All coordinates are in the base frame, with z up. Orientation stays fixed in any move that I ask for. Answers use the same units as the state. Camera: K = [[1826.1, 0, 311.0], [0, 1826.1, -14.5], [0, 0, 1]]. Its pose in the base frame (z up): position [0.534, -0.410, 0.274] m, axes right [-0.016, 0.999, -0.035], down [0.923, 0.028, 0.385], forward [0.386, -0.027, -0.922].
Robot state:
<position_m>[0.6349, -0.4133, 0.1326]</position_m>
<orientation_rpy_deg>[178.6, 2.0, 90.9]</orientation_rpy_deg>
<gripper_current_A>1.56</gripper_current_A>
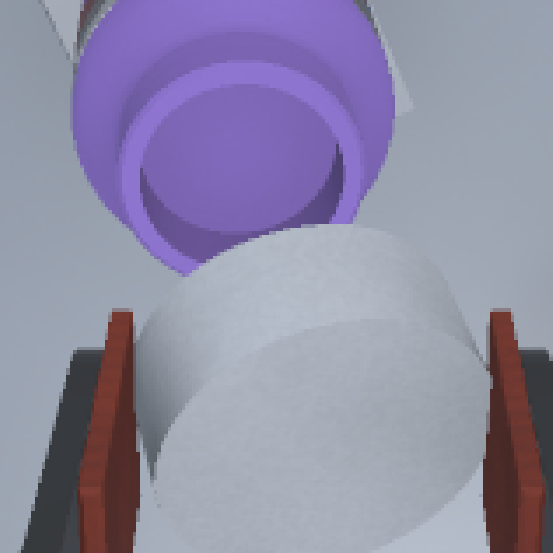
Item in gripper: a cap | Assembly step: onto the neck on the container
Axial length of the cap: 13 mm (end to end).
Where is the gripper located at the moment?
[0.6349, -0.4133, 0.1326]

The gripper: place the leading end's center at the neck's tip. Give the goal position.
[0.6346, -0.4205, 0.0997]

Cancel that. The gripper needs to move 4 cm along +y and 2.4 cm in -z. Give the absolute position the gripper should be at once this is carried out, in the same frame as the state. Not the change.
[0.6349, -0.3733, 0.1086]
